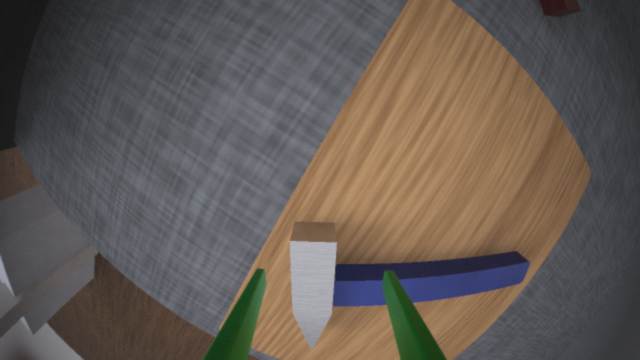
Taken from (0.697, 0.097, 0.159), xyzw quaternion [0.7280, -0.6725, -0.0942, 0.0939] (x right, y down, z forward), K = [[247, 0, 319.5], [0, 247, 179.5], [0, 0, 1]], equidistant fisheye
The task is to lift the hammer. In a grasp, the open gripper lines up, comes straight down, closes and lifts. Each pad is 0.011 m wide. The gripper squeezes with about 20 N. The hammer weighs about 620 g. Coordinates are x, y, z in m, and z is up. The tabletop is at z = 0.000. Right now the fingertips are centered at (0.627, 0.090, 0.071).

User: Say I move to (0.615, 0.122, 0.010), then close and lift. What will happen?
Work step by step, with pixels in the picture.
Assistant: Open fingertips: (240, 232) and (315, 236)
Their height above the table: 0.010 m
Way in: a finger hits the hammer at (317, 256).
Answer: A finger hits the hammer on the way in.

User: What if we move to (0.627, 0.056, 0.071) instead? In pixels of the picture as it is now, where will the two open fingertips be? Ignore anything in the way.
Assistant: (341, 283) and (447, 276)

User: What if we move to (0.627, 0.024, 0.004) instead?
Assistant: (379, 223) and (445, 221)

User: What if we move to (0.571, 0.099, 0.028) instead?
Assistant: (268, 299) and (342, 302)

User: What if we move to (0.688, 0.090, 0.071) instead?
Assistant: (265, 139) and (409, 143)

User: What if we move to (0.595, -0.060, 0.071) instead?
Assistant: (506, 310) and (551, 294)

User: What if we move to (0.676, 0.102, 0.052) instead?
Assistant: (249, 159) and (366, 161)

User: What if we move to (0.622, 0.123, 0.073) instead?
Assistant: (201, 276) and (311, 286)

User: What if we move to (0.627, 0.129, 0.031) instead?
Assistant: (219, 228) and (304, 233)
